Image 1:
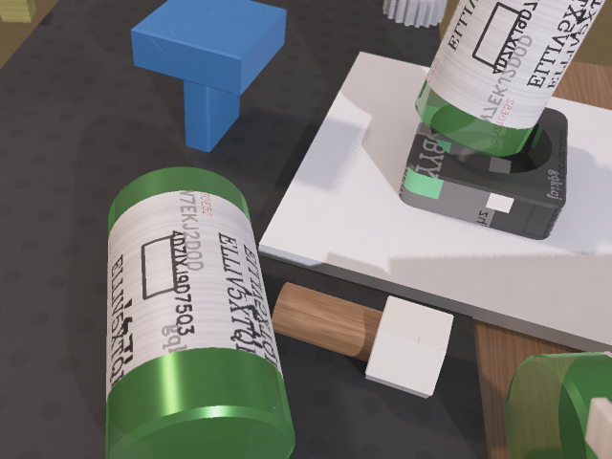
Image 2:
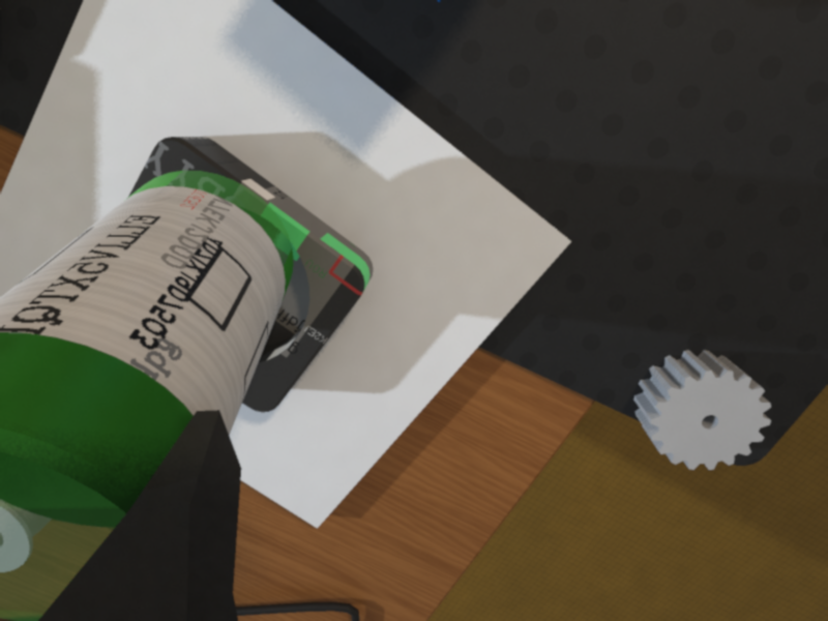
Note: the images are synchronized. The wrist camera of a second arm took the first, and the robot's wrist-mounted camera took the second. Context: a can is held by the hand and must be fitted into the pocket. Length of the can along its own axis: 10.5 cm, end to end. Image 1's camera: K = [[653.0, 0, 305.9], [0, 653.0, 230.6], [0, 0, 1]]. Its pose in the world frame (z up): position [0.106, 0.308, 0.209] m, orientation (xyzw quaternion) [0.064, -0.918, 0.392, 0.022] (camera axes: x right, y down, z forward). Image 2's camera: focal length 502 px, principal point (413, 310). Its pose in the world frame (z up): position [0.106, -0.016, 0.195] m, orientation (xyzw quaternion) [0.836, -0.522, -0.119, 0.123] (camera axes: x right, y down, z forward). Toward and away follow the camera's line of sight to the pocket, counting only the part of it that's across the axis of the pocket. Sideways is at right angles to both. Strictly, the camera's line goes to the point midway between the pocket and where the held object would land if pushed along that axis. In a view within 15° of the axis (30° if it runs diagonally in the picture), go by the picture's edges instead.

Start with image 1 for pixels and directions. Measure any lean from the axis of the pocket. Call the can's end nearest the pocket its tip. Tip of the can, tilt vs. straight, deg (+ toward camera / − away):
13°
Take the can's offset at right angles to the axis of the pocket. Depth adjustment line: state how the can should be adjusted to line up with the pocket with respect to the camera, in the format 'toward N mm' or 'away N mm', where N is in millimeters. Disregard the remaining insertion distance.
away 10.4 mm
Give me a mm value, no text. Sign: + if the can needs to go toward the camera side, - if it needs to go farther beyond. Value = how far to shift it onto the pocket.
-10.4
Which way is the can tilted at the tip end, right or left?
Left
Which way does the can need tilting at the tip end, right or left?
Right
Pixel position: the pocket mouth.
(490, 134)
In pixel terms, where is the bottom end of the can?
(466, 127)
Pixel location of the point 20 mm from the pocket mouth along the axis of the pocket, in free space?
(502, 100)
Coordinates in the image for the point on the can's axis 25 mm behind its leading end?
(490, 80)
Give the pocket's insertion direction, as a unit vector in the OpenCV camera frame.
[-0.09, 0.72, 0.69]
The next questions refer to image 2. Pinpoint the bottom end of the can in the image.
(212, 249)
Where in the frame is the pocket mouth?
(226, 288)
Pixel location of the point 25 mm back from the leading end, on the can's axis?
(183, 287)
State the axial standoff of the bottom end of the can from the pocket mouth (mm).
6.8
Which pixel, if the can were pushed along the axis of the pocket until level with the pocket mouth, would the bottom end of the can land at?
(220, 244)
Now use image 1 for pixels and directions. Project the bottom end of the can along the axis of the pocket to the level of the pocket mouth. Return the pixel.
(462, 138)
